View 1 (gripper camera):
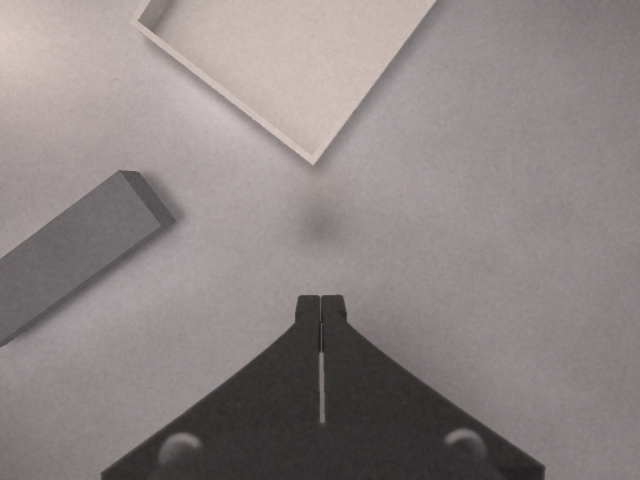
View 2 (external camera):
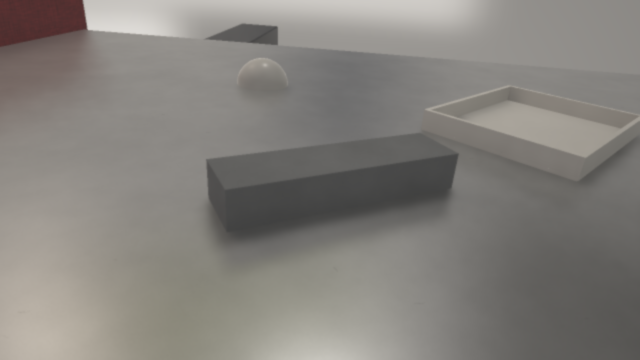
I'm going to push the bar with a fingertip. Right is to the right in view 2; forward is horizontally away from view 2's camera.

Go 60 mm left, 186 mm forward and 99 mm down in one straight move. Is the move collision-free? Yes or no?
No
